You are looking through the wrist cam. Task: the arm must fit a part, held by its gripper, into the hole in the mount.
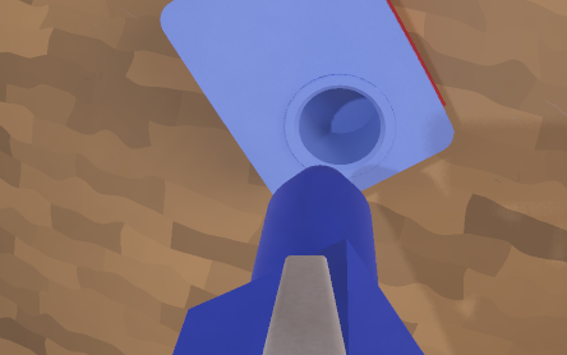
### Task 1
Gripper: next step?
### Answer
Move the part 3.8 mm to the right. Then push it straight in.
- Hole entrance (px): (339, 129)
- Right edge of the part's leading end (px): (348, 192)
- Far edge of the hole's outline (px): (336, 166)
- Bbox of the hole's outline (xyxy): [298, 89, 380, 166]
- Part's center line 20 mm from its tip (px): (317, 237)
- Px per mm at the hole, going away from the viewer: 3.2
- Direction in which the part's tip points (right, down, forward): [0.04, -0.37, 0.93]
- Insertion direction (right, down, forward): [0.06, -0.38, 0.92]
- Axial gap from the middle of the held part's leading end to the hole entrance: 37.8 mm
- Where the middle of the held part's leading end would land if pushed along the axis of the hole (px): (326, 130)
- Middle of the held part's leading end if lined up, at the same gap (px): (337, 189)
